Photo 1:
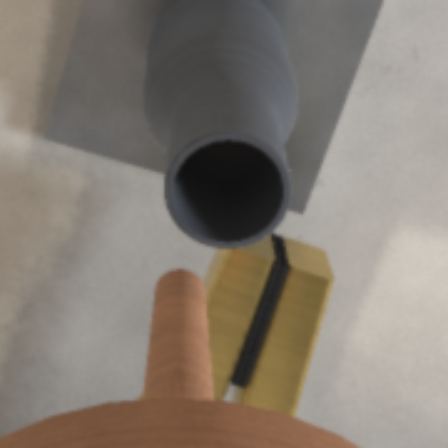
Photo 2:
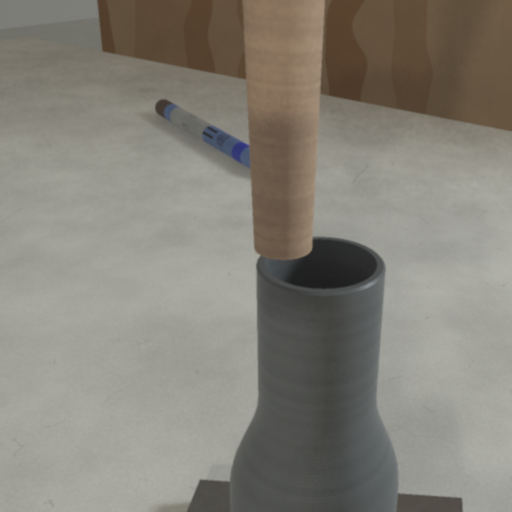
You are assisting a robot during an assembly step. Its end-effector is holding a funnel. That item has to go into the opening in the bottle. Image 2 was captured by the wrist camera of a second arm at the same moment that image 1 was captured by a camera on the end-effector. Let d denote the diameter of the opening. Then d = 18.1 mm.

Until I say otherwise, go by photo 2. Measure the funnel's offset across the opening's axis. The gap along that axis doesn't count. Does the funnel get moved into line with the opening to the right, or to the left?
right
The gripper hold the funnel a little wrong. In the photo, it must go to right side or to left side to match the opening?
Right side
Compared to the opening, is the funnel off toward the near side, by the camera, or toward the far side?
Toward the near side, 14.0 mm.
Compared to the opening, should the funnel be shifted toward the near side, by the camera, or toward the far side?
Toward the far side, 14.0 mm.
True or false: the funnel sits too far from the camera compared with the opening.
False
